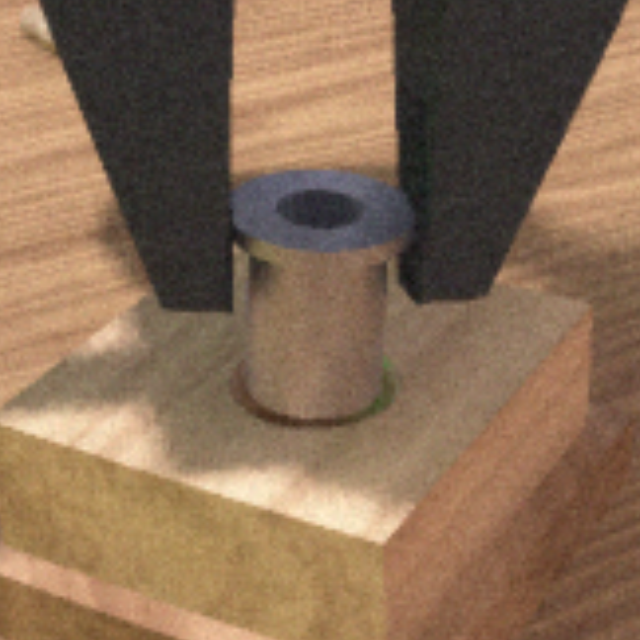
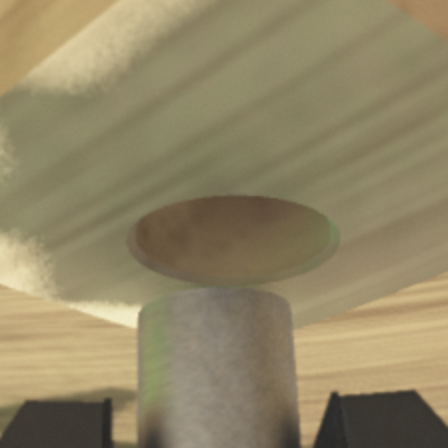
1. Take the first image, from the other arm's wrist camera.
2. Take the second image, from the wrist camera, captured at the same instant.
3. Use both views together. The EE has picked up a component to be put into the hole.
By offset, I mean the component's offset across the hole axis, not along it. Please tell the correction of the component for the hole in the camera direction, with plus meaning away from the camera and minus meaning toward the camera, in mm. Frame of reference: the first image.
+7.1 mm
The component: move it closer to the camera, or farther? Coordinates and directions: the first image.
Farther
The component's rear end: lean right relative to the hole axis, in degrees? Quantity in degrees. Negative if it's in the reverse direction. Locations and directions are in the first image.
3
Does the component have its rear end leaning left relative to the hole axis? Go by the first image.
no
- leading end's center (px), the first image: [313, 383]
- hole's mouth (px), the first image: [315, 382]
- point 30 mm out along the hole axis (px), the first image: [309, 135]
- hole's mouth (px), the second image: [233, 245]
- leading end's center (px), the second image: [214, 315]
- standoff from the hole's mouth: 4.2 mm
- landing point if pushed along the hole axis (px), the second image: [215, 275]
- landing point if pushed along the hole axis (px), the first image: [315, 416]
